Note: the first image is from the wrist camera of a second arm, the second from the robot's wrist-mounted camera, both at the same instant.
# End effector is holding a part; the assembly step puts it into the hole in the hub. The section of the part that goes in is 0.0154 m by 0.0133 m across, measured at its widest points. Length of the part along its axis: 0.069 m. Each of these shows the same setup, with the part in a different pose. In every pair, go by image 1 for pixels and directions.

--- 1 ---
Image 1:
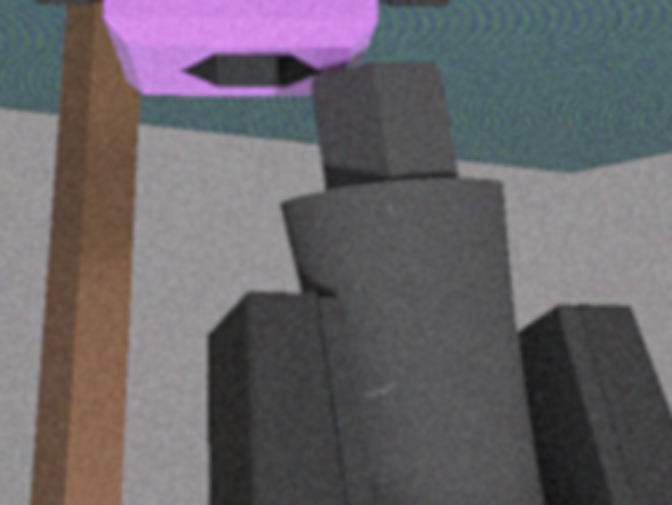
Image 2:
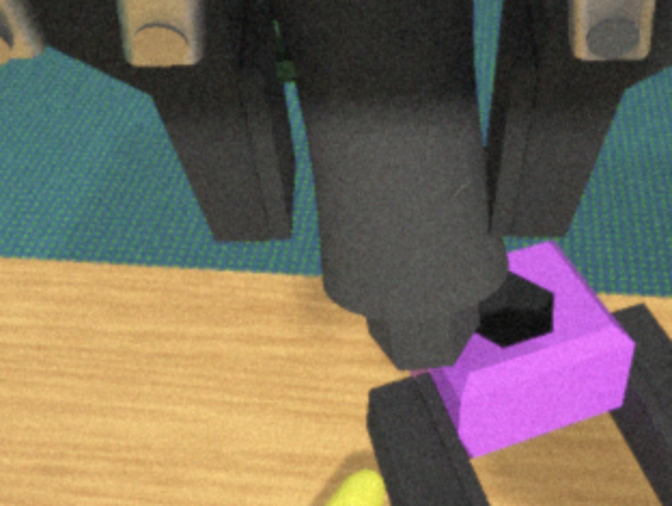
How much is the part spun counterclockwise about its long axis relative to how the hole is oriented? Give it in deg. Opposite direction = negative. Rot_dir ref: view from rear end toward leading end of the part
-21

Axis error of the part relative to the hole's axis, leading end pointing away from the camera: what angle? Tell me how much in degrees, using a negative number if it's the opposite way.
-1

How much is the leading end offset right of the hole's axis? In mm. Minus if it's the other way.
13.1
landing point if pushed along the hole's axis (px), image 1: (374, 70)
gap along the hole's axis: 1.0 mm

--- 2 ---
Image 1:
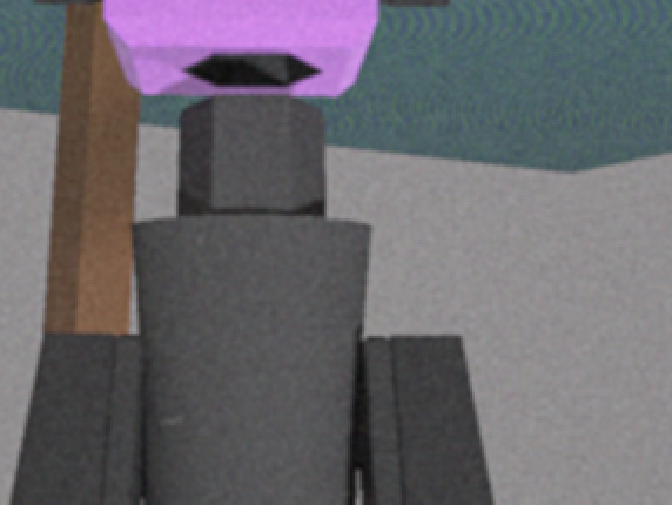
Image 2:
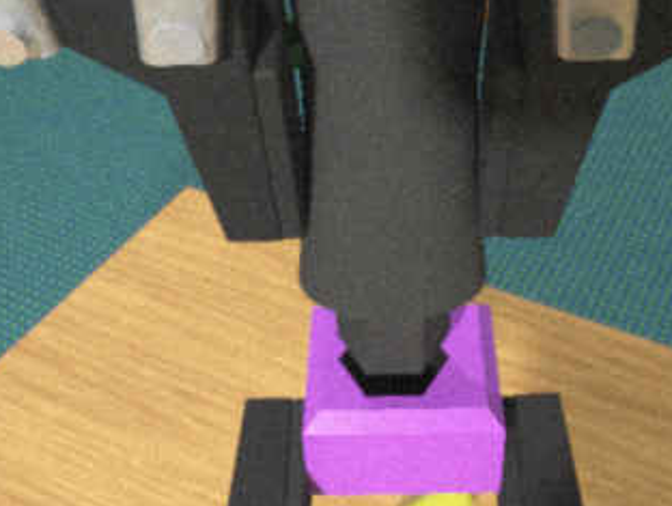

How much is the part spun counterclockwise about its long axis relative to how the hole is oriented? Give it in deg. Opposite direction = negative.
0

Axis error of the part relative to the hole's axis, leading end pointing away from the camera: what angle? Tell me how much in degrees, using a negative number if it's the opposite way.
0

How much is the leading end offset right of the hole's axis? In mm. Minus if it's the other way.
0.0
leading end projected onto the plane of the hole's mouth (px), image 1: (252, 71)
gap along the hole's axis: 4.1 mm

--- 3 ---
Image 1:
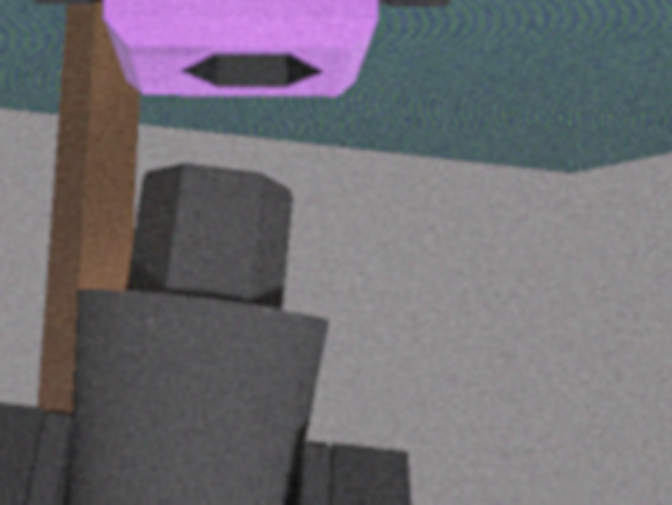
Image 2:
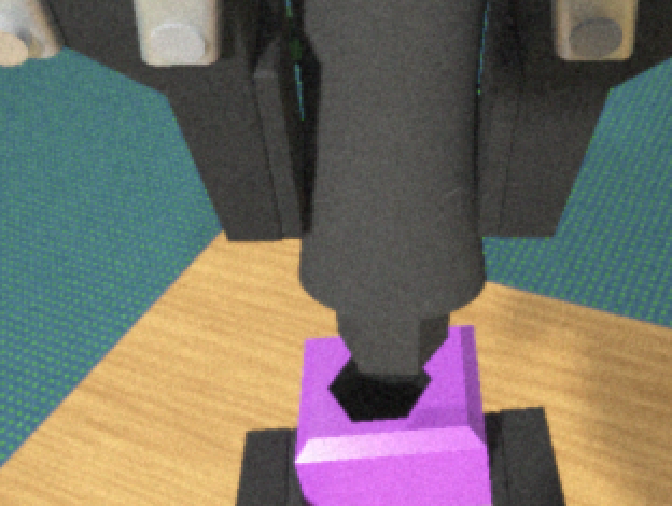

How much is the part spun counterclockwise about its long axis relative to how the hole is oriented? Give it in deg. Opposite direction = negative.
-5

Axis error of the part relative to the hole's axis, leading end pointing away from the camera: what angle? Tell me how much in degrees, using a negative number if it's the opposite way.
1

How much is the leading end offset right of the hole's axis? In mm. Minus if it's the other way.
-3.3
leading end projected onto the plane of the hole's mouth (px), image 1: (220, 64)
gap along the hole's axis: 11.9 mm

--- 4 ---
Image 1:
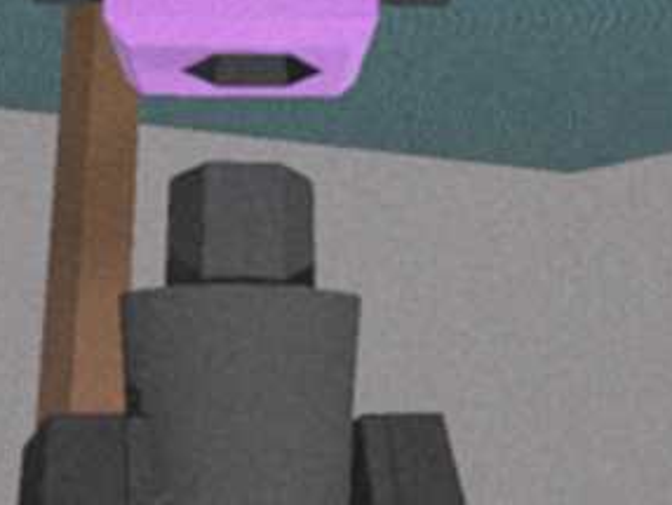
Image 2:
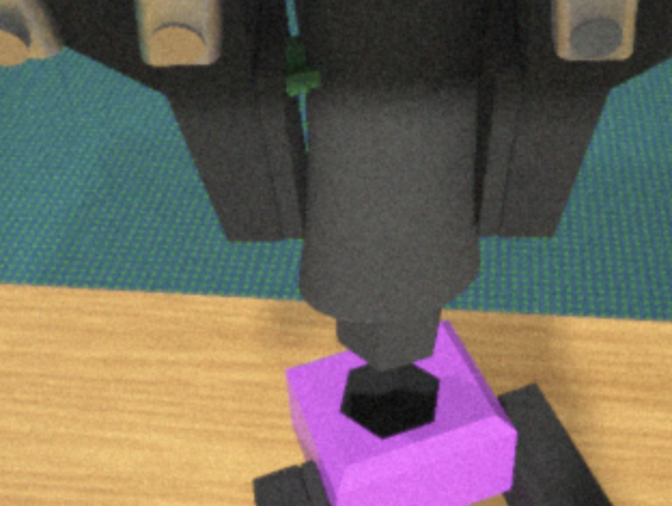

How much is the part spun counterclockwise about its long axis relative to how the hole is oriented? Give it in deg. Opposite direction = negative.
-2

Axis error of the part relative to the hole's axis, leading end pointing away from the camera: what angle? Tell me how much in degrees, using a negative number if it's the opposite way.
4

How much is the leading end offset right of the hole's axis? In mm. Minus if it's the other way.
-1.1
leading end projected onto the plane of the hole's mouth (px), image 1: (242, 77)
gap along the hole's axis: 10.8 mm
